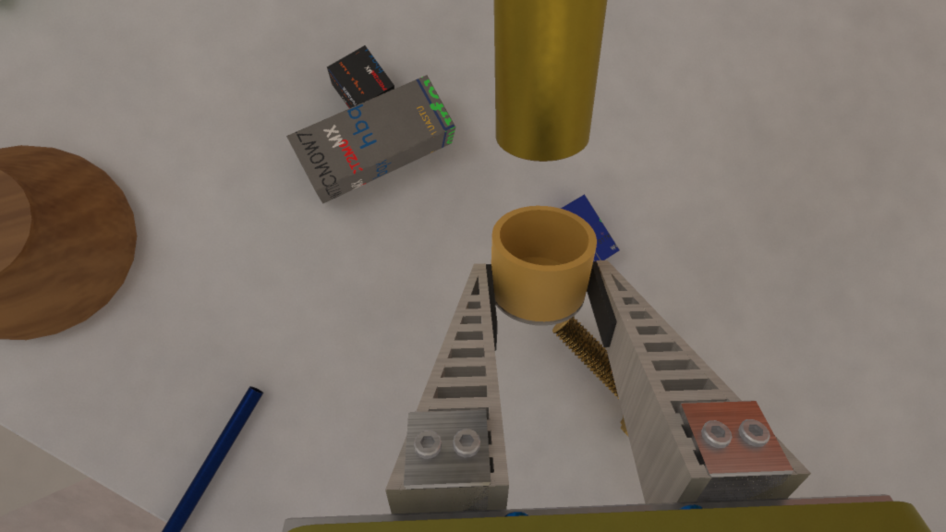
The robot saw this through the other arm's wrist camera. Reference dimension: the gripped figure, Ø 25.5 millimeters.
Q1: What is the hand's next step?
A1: Tilt the gripped figure's rear end 2° right and 2° to the far side, pivoting on its leading end. Move the gripped figure 3.8 mm right and 3.7 mm to the near side. Then guide it straight in.
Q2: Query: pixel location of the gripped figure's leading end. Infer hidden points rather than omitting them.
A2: (542,137)
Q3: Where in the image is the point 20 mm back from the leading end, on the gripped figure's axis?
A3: (546,64)
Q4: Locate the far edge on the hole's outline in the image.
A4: (546,210)
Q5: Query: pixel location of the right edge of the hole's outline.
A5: (588,240)
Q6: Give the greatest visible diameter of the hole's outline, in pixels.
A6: 89 px
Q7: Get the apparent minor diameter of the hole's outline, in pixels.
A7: 55 px
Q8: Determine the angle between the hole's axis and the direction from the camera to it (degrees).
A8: 52°
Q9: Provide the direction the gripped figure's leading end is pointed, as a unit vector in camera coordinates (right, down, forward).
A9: [0.05, 0.72, 0.69]
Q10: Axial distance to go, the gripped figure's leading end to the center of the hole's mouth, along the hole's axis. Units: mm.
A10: 31.4 mm
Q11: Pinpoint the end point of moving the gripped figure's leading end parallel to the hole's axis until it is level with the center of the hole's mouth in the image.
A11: (532,227)
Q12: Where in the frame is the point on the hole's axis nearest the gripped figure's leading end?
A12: (555,145)
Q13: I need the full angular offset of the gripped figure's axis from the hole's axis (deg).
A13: 3°
